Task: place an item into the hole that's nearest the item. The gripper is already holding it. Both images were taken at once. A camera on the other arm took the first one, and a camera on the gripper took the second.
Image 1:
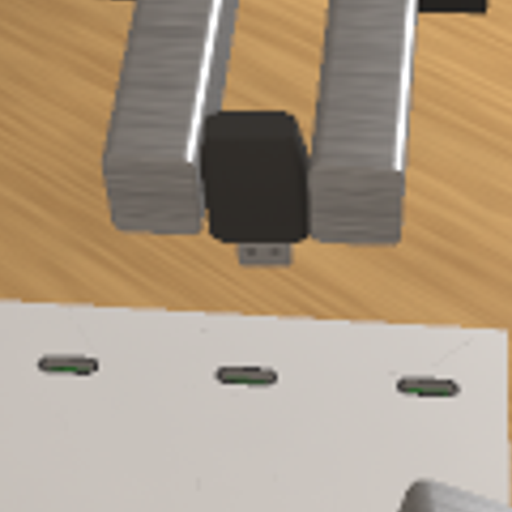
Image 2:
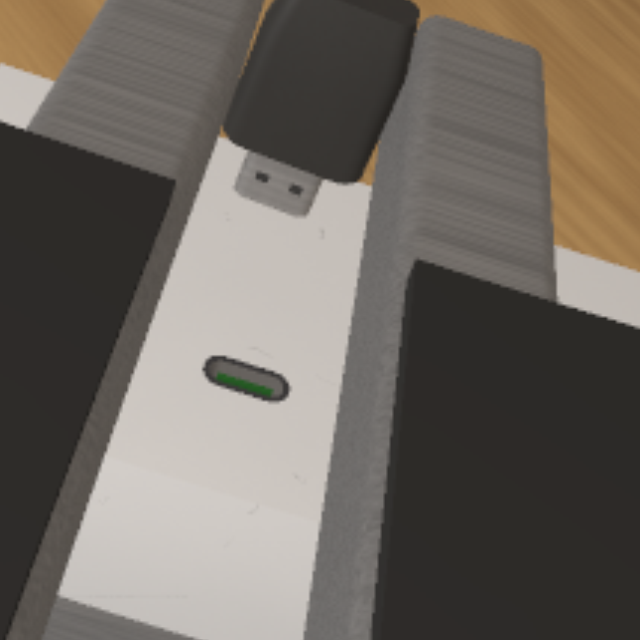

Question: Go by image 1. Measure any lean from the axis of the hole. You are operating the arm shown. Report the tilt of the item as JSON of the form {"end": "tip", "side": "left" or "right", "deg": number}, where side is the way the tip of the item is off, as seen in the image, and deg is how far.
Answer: {"end": "tip", "side": "right", "deg": 4}
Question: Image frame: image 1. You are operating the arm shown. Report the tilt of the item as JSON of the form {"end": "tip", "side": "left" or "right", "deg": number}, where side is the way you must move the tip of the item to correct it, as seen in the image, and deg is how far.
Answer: {"end": "tip", "side": "left", "deg": 4}
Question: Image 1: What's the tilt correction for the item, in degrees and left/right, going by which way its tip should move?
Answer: 4° left
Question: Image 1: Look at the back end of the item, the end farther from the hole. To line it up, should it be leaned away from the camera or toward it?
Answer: Away
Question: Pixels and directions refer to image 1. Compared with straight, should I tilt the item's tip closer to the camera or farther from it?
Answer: Closer to the camera.
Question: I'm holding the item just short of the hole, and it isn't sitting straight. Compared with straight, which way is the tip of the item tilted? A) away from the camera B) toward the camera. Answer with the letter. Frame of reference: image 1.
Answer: A
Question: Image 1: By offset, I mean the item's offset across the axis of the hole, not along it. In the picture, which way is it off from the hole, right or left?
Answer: right
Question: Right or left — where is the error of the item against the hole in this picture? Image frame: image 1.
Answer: Right
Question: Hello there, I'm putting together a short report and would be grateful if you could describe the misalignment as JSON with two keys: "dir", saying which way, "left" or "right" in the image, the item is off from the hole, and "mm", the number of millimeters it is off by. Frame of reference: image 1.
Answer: {"dir": "right", "mm": 3.4}
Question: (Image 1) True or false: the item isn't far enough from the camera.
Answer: True
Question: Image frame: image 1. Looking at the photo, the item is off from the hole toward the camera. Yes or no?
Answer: Yes
